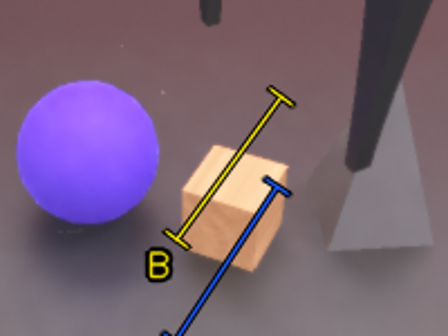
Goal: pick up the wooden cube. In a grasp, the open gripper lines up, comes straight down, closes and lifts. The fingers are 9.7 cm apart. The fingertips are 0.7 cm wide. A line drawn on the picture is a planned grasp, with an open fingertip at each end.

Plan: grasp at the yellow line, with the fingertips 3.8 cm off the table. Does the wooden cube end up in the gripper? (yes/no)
no
